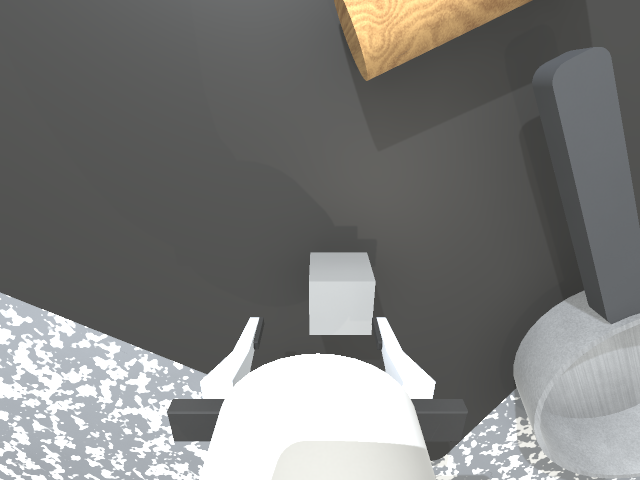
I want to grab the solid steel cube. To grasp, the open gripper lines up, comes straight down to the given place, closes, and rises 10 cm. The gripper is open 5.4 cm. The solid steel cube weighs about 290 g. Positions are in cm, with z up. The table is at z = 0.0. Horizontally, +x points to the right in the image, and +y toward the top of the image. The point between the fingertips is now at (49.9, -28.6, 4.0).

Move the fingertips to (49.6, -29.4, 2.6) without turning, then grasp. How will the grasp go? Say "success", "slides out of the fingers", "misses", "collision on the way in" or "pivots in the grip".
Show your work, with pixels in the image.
Open fingertips: (263, 315) and (362, 315)
Their height above the table: 2.6 cm
Way in: a finger hits the solid steel cube at (365, 320).
Answer: collision on the way in

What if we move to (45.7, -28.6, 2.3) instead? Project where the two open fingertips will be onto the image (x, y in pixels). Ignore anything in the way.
(191, 302) and (290, 302)

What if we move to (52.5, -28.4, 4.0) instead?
(316, 316) and (424, 316)

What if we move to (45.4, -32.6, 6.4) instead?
(168, 419) and (280, 419)

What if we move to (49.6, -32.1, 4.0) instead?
(263, 373) and (363, 373)
